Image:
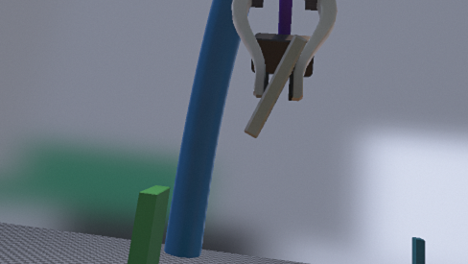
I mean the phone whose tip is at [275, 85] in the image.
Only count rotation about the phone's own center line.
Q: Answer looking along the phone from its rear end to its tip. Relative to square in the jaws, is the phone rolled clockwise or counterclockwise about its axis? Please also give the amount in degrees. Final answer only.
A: Counterclockwise, 24°
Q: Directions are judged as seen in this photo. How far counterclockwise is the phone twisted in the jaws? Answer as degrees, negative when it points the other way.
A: -24
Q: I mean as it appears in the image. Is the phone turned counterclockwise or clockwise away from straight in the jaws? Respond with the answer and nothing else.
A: Clockwise
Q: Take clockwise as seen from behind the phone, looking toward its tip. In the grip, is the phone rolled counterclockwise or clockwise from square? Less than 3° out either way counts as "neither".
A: Counterclockwise
